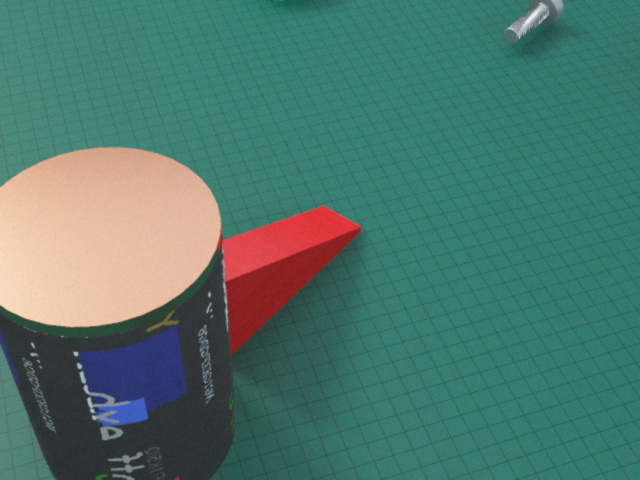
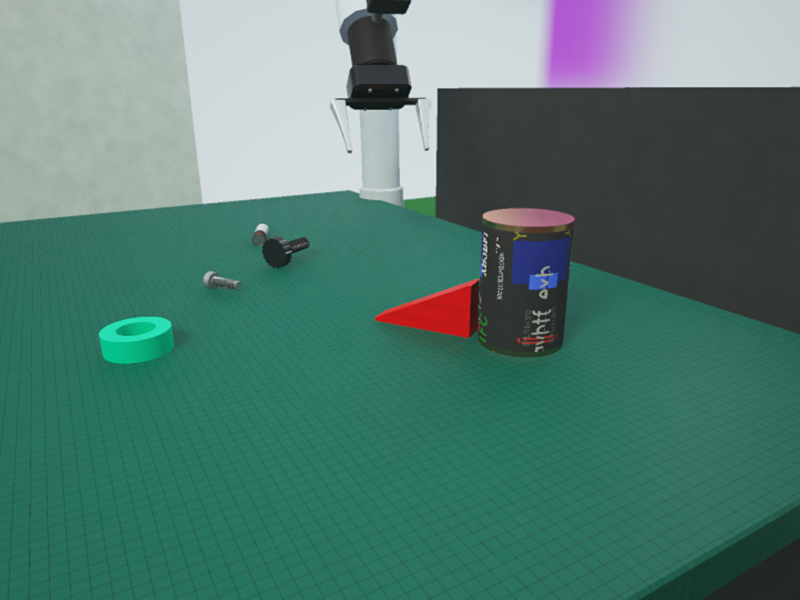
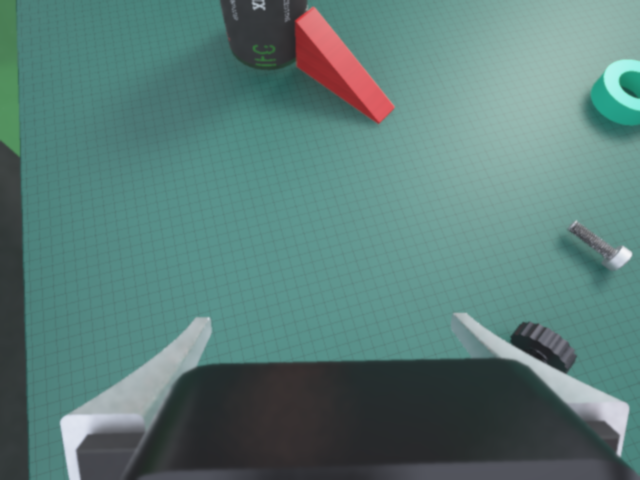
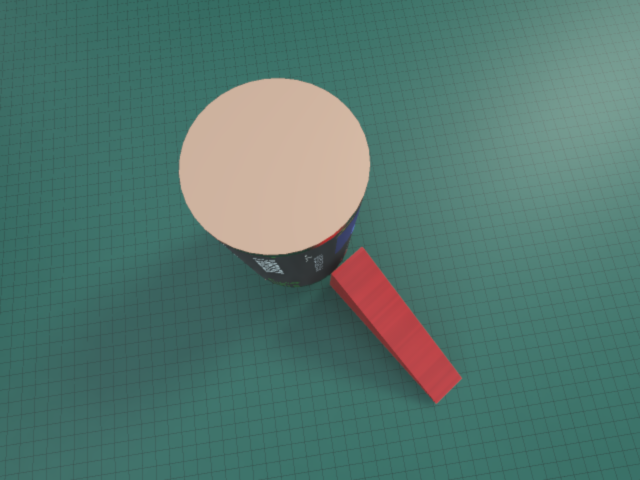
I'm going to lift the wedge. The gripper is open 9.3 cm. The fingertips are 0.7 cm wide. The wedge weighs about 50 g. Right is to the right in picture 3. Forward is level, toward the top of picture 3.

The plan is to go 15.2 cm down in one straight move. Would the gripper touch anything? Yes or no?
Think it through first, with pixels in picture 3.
Path of the gripper's tip: [332, 323] to [320, 363]
Height above the table: 13.7 cm to -1.5 cm
After 13.5 cm, a finger hits the table at [394, 363].
Answer: Yes
